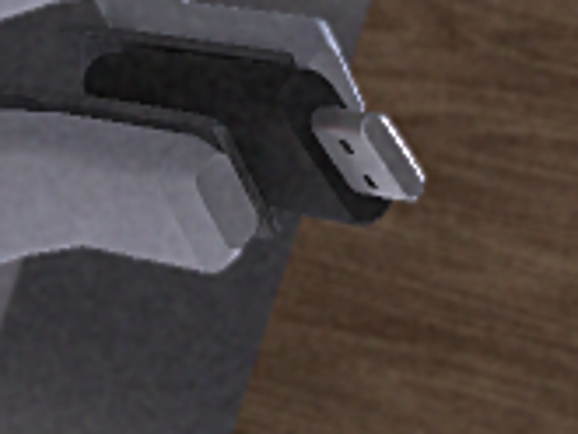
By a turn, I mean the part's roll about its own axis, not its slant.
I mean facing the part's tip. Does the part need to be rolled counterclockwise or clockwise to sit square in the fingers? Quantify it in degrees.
4° clockwise

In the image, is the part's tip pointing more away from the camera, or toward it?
Toward
